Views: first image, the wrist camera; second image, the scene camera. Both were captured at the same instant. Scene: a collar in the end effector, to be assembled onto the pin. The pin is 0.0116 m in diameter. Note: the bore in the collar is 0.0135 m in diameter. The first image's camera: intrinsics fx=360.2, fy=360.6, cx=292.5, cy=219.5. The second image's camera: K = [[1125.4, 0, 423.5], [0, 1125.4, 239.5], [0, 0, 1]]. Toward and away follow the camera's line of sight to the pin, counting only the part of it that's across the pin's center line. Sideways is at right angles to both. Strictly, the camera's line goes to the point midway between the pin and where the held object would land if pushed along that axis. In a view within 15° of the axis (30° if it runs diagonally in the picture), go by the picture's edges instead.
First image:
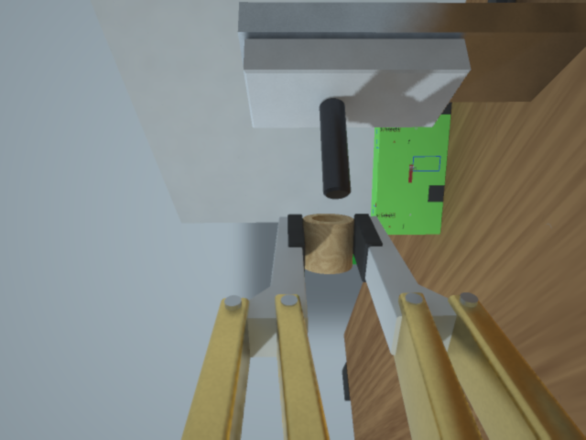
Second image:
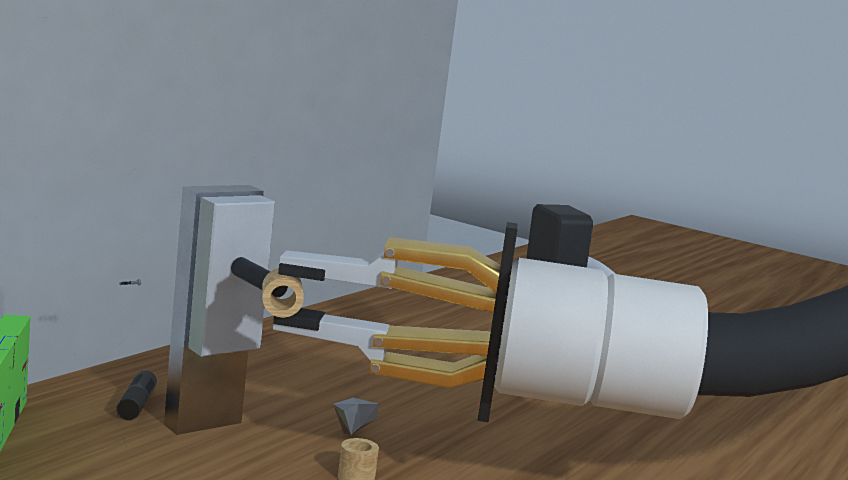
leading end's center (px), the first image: [328, 218]
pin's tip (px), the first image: [337, 195]
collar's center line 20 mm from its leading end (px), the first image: [327, 264]
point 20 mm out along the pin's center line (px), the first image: [339, 241]
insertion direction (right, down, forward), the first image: [-0.01, -0.95, 0.33]
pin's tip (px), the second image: [280, 288]
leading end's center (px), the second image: [282, 286]
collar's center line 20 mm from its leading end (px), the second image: [283, 297]
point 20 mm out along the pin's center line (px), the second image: [300, 298]
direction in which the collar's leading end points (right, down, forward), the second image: [-0.15, -0.24, 0.96]
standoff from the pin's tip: 8.5 mm
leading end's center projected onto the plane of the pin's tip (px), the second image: [273, 282]
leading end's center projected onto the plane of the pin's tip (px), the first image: [327, 199]

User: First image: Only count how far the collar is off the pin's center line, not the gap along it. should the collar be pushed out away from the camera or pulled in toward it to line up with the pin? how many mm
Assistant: pulled in toward the camera, 4.1 mm

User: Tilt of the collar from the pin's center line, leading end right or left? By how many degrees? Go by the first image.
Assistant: right, 5°

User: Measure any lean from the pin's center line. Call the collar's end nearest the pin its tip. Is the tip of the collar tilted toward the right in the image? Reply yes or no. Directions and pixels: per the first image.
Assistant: yes

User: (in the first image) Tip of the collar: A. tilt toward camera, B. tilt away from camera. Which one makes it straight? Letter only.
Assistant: B

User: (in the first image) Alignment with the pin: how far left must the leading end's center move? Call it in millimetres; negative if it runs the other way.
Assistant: -4.2

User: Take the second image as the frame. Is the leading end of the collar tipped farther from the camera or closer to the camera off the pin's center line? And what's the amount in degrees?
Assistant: farther, 29°

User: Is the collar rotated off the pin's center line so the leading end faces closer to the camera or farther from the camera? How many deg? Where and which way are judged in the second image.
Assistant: farther, 29°
